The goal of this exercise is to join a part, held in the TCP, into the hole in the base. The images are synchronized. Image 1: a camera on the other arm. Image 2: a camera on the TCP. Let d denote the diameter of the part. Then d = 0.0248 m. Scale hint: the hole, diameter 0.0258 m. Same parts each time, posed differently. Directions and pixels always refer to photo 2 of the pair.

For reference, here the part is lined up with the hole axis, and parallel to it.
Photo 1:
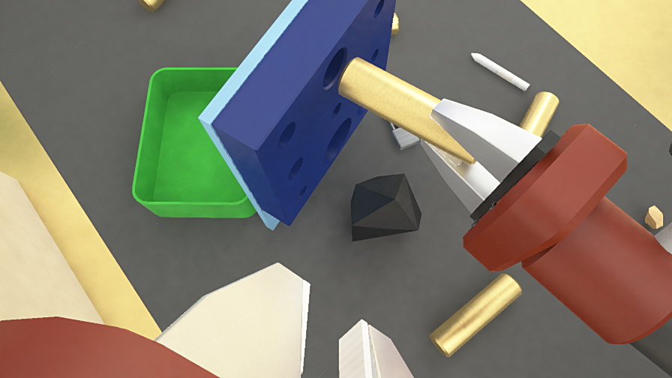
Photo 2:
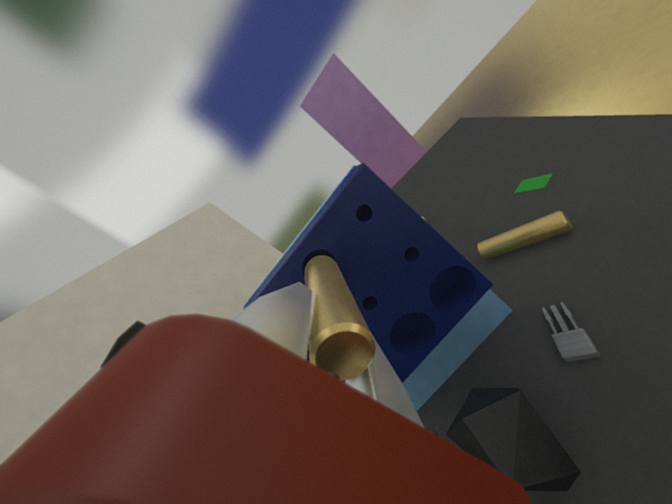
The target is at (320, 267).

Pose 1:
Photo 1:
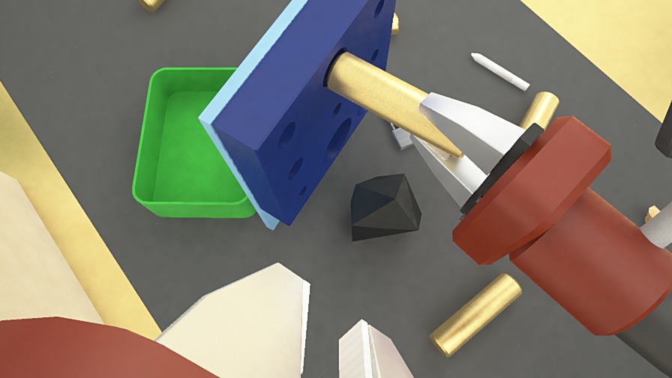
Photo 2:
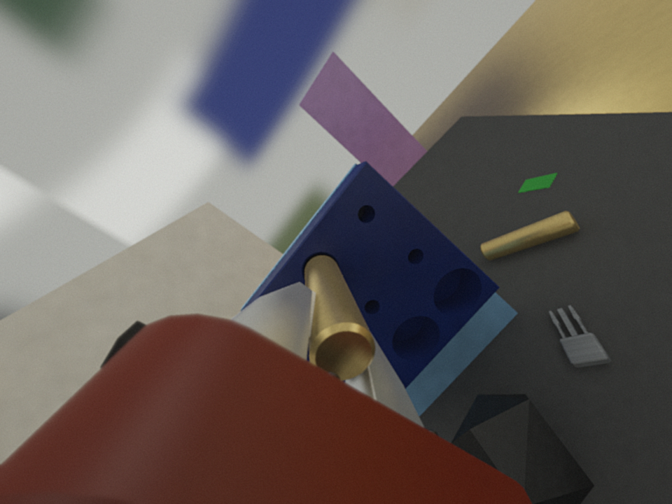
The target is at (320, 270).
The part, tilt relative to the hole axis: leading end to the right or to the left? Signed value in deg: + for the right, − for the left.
0
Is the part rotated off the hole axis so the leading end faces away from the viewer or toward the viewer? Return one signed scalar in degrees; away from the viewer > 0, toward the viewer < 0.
0
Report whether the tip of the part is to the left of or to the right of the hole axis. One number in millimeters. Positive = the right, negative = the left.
0
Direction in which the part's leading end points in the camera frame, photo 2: [-0.15, -0.25, 0.96]
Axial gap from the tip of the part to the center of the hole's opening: 0 mm

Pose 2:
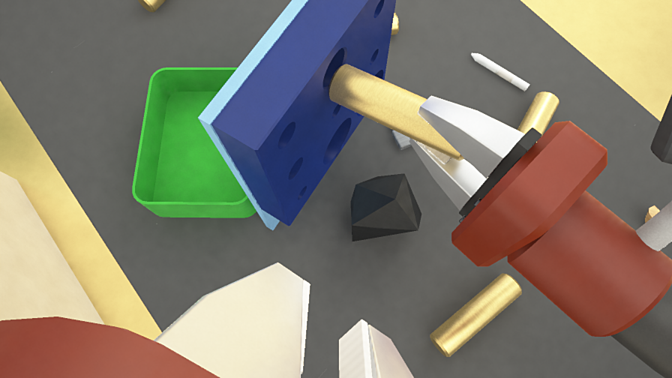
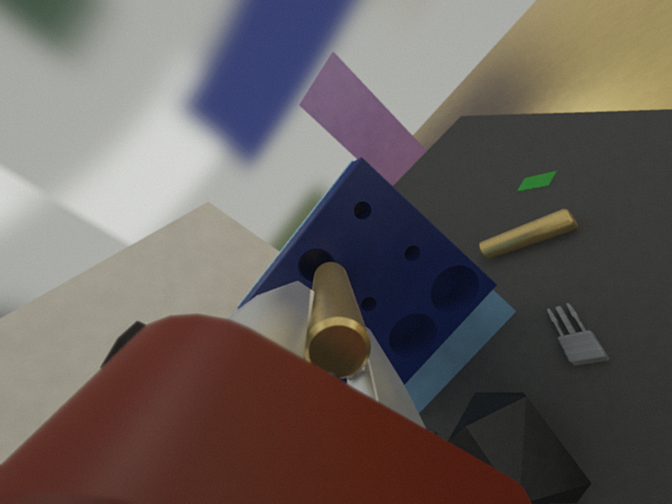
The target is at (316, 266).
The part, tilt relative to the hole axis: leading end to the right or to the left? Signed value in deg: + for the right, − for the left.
4
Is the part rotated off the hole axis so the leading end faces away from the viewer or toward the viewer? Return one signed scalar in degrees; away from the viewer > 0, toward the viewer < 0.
6
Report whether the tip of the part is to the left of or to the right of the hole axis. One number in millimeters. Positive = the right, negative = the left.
8
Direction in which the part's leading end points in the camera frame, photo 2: [-0.05, -0.17, 0.98]
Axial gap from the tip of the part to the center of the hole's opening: 1 mm

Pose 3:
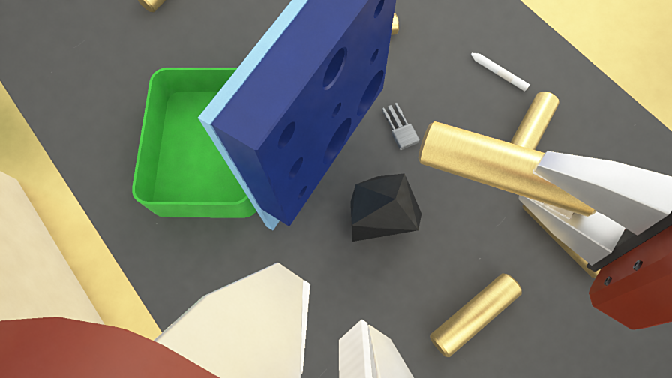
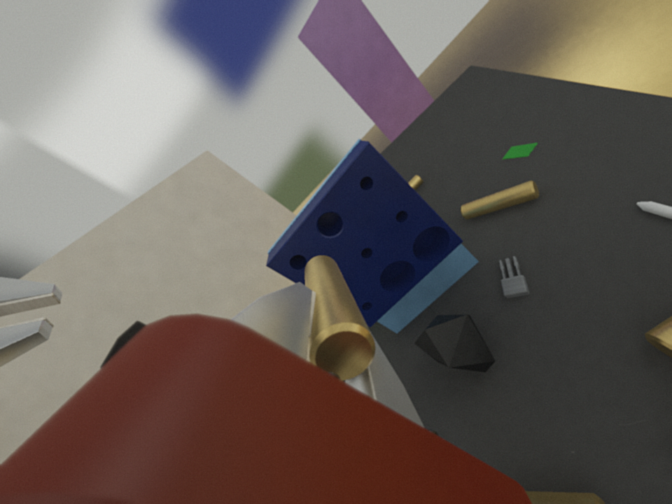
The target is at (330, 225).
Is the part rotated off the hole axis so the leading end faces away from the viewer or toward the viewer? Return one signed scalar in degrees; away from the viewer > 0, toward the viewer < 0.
12
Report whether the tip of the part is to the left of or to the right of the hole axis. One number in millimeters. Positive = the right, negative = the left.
-18
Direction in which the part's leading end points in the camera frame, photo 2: [-0.15, -0.25, 0.96]
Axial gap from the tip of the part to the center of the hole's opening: 71 mm

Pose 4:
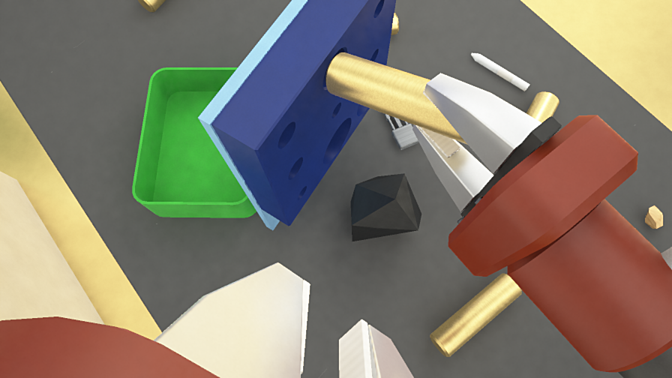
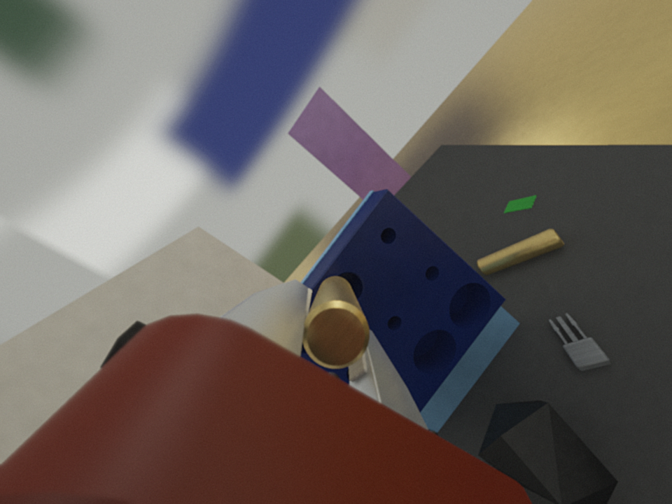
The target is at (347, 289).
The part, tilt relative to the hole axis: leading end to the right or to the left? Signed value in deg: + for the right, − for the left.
12
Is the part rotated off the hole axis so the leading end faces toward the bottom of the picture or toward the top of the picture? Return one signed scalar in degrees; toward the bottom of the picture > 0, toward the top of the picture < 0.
10
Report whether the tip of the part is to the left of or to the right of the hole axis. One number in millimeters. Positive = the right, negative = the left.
-11
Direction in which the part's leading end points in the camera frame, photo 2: [0.00, 0.01, 1.00]
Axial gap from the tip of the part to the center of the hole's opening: 5 mm
